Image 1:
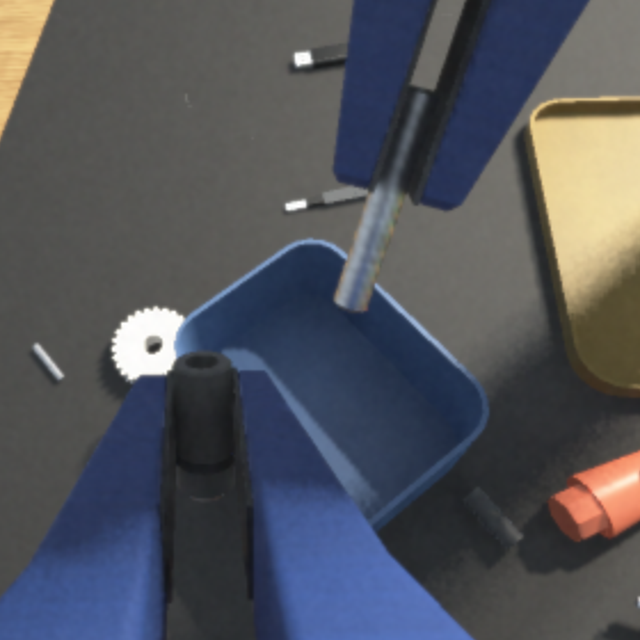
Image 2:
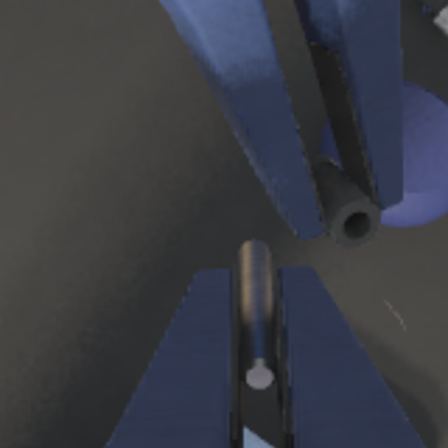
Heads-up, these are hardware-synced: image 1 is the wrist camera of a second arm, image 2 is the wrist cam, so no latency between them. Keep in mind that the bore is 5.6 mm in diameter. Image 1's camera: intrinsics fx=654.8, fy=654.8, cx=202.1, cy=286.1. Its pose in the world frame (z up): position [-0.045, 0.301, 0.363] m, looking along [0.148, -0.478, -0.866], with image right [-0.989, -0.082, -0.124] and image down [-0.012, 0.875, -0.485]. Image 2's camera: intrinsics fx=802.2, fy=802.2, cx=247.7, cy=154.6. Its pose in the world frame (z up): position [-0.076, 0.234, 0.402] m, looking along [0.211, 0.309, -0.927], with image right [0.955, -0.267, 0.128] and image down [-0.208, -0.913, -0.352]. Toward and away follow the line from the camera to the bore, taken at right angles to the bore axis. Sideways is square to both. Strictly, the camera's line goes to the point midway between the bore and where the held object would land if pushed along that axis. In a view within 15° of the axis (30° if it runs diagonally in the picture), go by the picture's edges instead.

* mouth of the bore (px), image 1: (201, 361)
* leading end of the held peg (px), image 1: (348, 308)
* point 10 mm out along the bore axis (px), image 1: (199, 302)
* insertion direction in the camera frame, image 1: [0.03, 0.96, 0.28]
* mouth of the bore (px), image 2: (357, 225)
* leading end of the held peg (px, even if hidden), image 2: (254, 250)
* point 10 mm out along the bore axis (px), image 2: (380, 253)
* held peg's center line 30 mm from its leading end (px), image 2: (259, 376)
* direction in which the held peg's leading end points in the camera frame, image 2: [-0.01, -0.41, 0.91]
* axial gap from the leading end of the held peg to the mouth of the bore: 12.0 mm
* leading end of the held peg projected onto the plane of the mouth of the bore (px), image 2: (234, 215)
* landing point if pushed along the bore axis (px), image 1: (346, 387)
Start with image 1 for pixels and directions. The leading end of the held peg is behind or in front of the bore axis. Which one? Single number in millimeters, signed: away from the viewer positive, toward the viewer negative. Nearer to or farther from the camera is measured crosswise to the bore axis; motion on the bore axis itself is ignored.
-8.9
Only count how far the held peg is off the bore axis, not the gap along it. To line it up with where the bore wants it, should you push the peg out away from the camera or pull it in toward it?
Push out
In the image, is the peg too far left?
No
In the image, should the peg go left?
Yes
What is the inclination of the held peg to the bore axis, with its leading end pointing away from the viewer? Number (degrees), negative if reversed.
+2.3
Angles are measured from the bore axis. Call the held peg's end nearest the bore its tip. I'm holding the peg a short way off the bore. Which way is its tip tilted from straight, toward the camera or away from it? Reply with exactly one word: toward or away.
away
